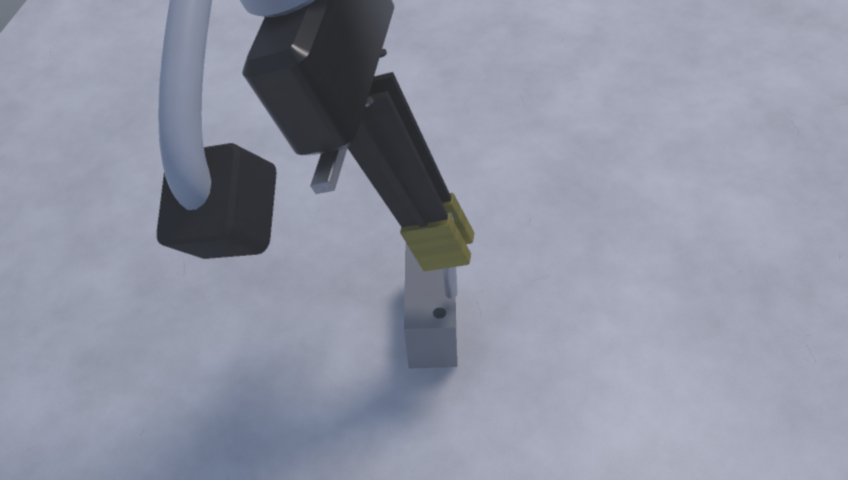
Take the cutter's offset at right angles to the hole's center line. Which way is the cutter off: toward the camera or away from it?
Away from the camera, 6.4 mm.
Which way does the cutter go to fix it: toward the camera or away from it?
Toward the camera, 6.4 mm.
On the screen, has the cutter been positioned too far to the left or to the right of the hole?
It has been positioned too far to the right.
